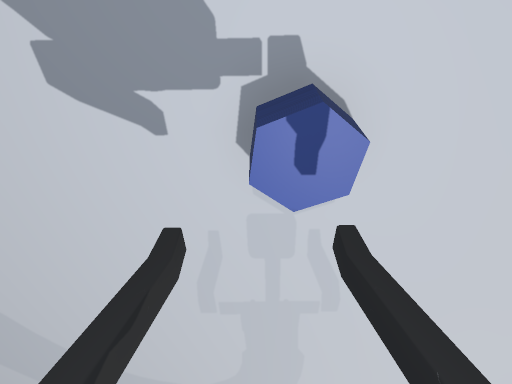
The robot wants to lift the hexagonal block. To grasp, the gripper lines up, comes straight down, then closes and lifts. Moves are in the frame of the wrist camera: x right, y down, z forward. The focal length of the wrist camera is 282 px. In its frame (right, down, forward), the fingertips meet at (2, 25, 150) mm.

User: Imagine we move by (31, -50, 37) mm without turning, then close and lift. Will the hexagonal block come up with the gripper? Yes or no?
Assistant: Yes
